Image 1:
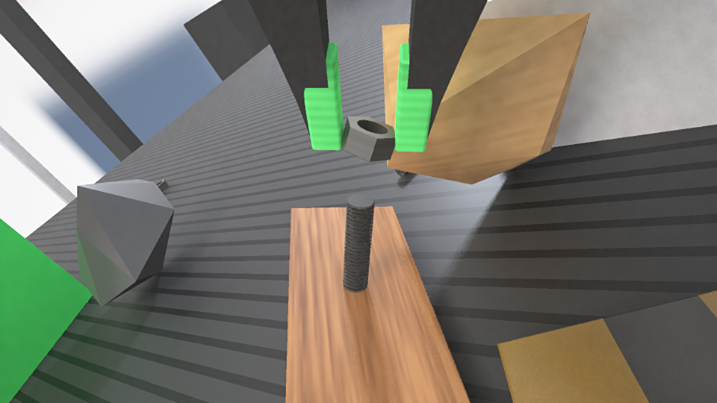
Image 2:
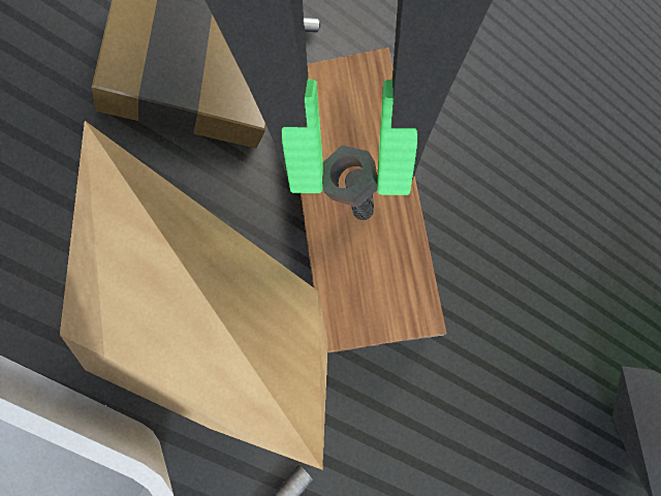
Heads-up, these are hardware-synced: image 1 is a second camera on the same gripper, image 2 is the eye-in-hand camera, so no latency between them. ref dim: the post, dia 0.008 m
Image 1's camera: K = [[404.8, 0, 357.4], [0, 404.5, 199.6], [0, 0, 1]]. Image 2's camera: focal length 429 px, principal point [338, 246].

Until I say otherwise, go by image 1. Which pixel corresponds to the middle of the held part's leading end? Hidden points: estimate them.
[365, 149]
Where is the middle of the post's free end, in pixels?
[360, 200]
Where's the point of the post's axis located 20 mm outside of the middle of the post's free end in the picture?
[365, 131]
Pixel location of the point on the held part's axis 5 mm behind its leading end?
[370, 133]
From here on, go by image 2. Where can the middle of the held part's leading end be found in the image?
[353, 181]
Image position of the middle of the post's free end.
[358, 180]
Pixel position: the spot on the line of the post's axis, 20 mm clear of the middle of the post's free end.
[353, 152]
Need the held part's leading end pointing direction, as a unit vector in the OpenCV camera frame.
[0.32, 0.21, 0.92]
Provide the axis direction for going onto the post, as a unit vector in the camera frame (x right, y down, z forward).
[0.11, 0.20, 0.97]
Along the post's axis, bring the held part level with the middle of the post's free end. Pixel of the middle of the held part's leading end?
[357, 197]
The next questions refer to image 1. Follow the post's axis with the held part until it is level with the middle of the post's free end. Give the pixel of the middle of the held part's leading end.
[362, 192]
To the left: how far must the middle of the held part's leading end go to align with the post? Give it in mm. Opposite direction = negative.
0.3
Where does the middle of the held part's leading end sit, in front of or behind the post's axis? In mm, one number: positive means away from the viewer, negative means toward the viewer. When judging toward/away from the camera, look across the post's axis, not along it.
4.9
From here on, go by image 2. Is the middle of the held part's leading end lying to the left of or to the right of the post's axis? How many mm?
1.2 mm left
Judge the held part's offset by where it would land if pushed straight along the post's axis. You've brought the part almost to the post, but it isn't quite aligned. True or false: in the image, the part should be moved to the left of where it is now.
False
